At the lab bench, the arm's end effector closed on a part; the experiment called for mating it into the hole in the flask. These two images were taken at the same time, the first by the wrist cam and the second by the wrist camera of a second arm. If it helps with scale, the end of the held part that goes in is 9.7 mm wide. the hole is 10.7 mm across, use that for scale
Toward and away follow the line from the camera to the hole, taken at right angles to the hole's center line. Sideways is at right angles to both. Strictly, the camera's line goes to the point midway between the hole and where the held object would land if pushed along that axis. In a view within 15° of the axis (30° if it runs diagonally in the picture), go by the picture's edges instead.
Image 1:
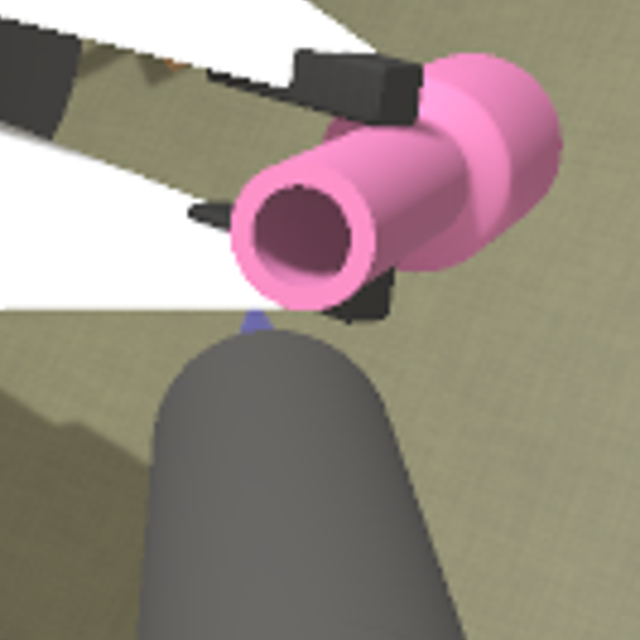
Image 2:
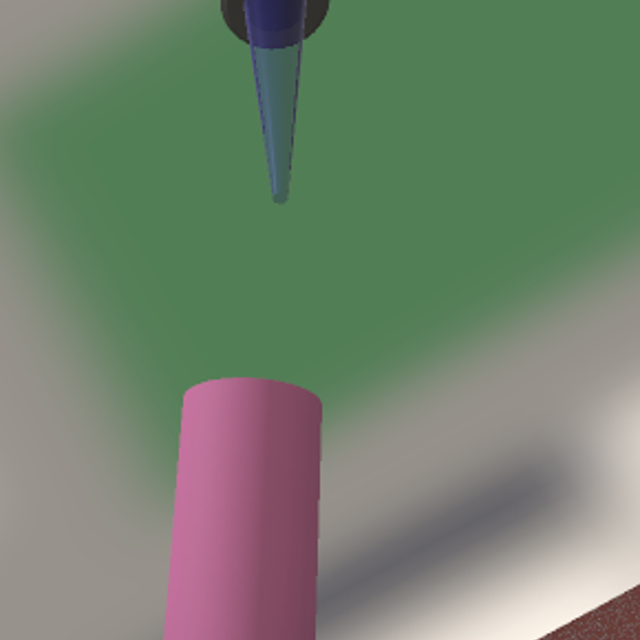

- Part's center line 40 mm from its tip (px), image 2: (275, 26)
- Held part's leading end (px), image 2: (280, 198)
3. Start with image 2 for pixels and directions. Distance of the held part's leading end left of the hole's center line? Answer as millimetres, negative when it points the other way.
-2
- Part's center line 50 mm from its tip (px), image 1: (273, 458)
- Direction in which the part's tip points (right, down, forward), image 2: [-0.07, 0.76, -0.64]
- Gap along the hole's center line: 30 mm
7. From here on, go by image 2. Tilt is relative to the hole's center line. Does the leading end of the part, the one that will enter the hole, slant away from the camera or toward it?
toward
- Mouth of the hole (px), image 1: (301, 236)
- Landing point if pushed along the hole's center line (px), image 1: (339, 265)
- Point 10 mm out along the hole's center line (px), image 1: (274, 251)
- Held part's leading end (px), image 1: (255, 317)
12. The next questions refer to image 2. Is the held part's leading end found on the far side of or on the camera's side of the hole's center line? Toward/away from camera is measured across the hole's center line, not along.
Far side
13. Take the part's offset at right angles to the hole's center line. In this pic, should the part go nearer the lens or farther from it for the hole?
Nearer
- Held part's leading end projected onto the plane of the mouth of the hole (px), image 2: (269, 417)
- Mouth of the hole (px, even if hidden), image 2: (252, 403)
